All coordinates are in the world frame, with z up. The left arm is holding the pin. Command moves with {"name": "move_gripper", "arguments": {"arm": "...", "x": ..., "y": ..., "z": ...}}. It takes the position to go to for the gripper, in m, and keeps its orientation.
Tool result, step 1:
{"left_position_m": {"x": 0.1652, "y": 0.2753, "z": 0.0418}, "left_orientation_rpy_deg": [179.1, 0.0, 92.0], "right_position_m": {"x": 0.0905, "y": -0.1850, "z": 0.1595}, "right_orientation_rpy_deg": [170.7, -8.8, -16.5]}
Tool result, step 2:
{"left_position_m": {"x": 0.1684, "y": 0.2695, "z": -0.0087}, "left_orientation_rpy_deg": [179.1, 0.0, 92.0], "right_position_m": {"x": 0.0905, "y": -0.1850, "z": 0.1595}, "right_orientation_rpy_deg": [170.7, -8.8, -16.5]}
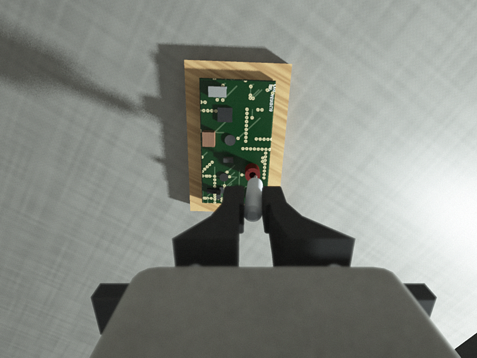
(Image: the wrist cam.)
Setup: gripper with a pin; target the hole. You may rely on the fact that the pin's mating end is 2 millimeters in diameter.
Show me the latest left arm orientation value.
[179.1, 0.0, 92.0]

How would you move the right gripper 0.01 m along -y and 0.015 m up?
{"name": "move_gripper", "arguments": {"arm": "right", "x": 0.0905, "y": -0.1950, "z": 0.1745}}
